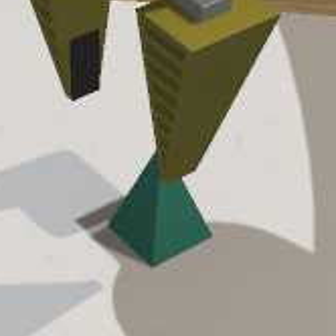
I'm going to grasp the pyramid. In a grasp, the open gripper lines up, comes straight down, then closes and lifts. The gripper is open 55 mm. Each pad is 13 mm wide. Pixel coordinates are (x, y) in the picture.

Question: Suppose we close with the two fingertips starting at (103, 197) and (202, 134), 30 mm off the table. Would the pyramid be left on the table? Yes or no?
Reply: No
